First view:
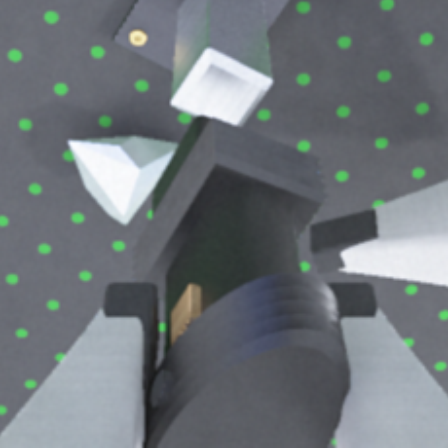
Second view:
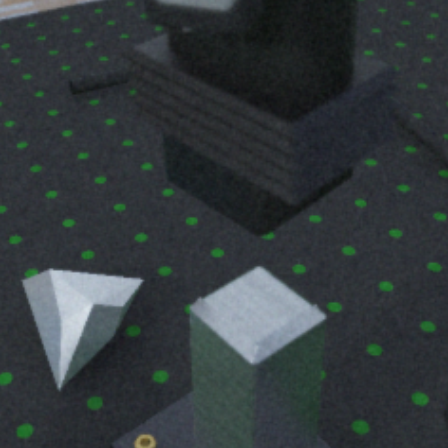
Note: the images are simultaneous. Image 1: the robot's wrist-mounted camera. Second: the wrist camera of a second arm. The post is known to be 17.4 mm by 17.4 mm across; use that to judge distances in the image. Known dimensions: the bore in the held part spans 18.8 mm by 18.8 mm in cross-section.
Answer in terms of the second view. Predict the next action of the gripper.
Turn the held part 4 degrees clockwise, as seen from its back end. Then push it straight on.
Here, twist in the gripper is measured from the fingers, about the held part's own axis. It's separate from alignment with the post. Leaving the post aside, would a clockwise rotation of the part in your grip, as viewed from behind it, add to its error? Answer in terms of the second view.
Yes
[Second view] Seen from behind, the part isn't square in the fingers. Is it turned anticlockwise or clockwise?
clockwise
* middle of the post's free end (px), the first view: [221, 97]
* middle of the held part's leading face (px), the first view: [222, 170]
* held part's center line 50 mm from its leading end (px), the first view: [236, 381]
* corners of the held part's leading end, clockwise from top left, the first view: [198, 110], [296, 149], [245, 226], [150, 192]
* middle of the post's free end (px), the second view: [257, 302]
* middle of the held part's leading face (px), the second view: [258, 176]
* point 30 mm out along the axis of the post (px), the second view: [260, 159]
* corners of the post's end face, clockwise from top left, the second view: [196, 299], [259, 262], [319, 306], [254, 349]
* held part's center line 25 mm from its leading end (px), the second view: [255, 35]
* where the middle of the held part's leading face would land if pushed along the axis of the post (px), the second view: [256, 302]
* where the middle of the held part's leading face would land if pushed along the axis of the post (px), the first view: [221, 98]
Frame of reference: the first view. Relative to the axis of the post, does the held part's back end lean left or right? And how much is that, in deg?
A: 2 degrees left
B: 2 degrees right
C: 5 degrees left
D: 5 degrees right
B
